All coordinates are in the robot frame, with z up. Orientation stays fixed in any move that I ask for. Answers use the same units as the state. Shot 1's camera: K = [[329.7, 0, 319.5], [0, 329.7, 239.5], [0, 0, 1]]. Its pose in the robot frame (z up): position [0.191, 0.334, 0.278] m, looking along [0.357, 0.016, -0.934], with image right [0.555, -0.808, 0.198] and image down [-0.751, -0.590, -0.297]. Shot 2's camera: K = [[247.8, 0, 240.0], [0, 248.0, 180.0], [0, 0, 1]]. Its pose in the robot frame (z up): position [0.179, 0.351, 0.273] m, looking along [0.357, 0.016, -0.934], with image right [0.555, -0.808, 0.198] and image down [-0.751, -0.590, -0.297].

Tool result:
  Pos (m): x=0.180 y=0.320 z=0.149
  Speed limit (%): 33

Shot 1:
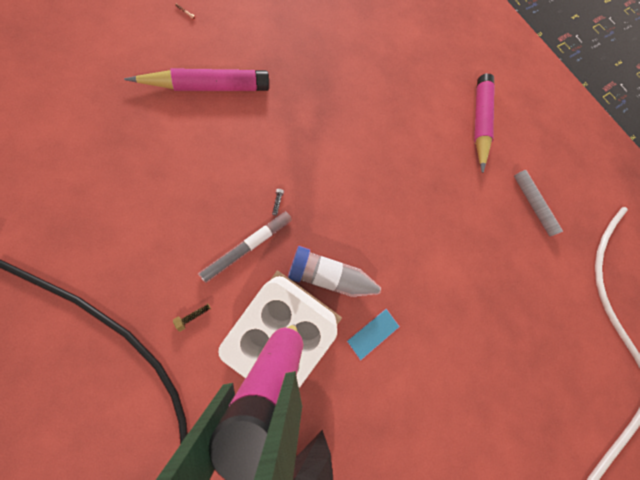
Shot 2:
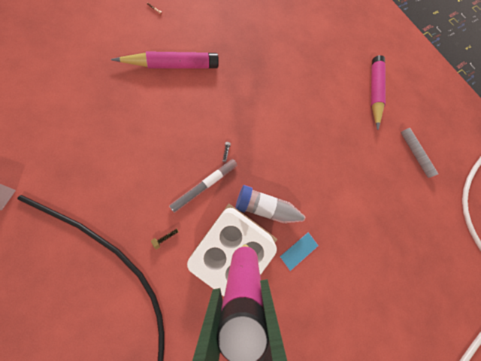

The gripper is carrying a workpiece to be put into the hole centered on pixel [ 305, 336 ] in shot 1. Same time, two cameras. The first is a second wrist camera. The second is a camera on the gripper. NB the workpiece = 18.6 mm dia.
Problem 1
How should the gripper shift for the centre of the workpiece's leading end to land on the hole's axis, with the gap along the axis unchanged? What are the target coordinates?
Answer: x=0.176 y=0.308 z=0.147
